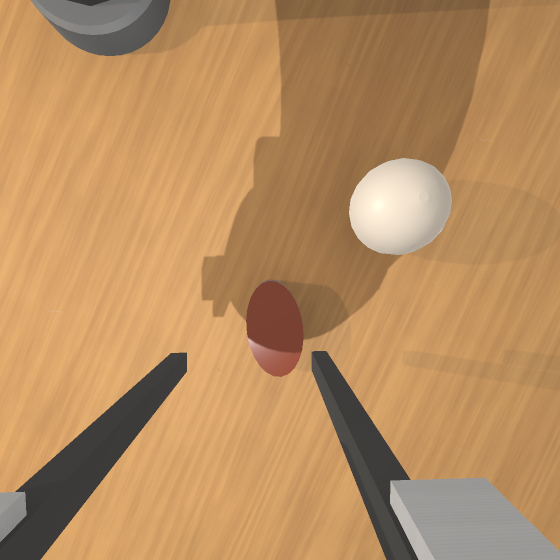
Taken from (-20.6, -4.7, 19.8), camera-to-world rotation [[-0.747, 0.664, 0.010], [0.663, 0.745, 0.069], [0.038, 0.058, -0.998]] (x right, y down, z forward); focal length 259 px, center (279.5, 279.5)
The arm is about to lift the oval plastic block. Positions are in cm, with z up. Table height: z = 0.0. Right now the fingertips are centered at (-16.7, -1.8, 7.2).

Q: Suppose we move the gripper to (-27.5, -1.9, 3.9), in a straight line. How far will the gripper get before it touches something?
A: About 8.6 cm

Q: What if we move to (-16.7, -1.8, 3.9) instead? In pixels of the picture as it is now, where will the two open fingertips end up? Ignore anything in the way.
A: (204, 341) and (302, 340)

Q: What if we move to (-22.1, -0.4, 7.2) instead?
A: (289, 310) and (411, 309)

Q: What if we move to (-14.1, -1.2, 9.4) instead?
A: (132, 434) and (282, 430)

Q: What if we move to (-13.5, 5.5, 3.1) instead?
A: (245, 449) and (336, 447)

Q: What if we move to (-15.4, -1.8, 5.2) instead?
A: (181, 363) and (289, 362)

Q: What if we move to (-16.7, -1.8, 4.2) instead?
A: (203, 343) and (303, 342)

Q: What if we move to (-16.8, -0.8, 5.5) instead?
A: (210, 361) and (319, 360)
